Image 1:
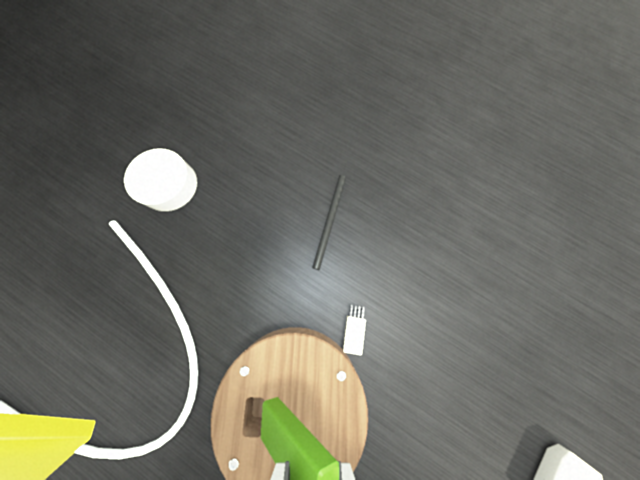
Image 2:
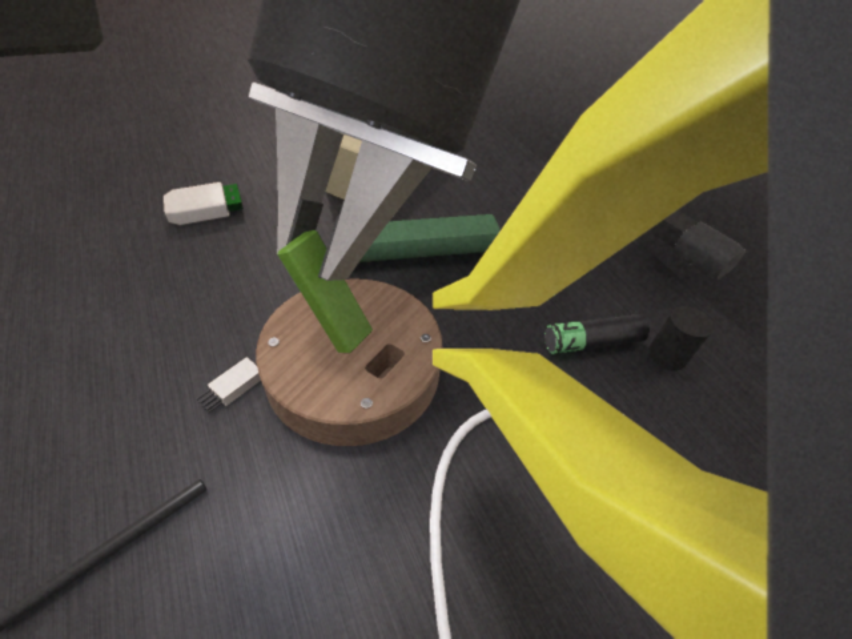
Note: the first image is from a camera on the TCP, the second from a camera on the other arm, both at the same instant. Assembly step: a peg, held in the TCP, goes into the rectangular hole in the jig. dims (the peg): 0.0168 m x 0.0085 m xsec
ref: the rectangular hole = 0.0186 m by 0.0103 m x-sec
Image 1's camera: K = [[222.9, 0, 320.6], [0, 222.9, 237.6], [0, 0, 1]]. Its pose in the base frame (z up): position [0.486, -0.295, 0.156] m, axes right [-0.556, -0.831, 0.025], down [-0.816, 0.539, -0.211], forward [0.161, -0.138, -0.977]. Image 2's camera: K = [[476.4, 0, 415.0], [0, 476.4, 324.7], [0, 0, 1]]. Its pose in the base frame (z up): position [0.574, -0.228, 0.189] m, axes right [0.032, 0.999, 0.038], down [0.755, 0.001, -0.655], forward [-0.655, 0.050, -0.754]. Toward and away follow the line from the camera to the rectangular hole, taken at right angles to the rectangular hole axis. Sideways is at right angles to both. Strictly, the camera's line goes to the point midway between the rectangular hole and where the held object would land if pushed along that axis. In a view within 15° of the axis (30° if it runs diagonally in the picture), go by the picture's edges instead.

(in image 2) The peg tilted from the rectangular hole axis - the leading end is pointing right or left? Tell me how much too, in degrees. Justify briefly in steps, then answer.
Leading end at (356, 342)
30 mm back along its center line: (321, 282)
If it were straight, that would be at (351, 291)
The difference has a component of 32.1 px left
At about 2.62 px/mm, that's 32.1 / 2.62 = 12.3 mm
Its rear end leans asin(12.3 / 30) = 24° that way, so its leading end points right
=> 24 degrees right
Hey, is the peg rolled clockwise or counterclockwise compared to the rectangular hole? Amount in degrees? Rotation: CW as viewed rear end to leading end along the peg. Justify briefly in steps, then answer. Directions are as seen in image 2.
Across its leading end, its midline runs from (345, 353) to (367, 331)
Matched to the rectangular hole, that would run from (344, 353) to (367, 331)
So it's rolled about 2° counterclockwise
=> 2 degrees counterclockwise
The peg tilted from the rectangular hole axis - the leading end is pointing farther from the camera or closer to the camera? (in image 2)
Closer
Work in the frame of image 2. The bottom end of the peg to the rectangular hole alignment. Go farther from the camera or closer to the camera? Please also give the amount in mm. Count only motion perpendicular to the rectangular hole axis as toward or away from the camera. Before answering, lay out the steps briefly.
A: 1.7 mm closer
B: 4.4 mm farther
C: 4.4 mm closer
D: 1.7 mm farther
Image 2: leading end at (356, 342), rectangular hole at (385, 360)
Image 1: leading end at (269, 416), rectangular hole at (253, 417)
Let g be the gap along the axis, d the offset away from image 2's camera, and s the offset to the right in image 2
s ≈ -11.9 mm
In image 2 it looks 8.1 mm out along the axis: 0.6 g + 0.8 d + 0.04 s = 8.1
In image 1 it looks 6.9 mm across the axis (right is positive): 0.89 d - 0.45 s = 6.9
Solving: g = 12.0 mm, d = 1.7 mm
=> A
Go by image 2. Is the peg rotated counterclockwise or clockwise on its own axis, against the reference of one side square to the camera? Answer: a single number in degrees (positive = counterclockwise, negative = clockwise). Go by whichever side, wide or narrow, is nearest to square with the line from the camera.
33
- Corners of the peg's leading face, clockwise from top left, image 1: (263, 401), (276, 397), (275, 432), (261, 437)
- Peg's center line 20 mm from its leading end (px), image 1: (288, 442)
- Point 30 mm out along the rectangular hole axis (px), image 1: (233, 460)
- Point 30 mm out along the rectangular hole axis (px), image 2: (384, 315)
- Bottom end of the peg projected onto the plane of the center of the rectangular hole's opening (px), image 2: (357, 359)
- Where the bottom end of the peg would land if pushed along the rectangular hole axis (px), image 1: (274, 404)
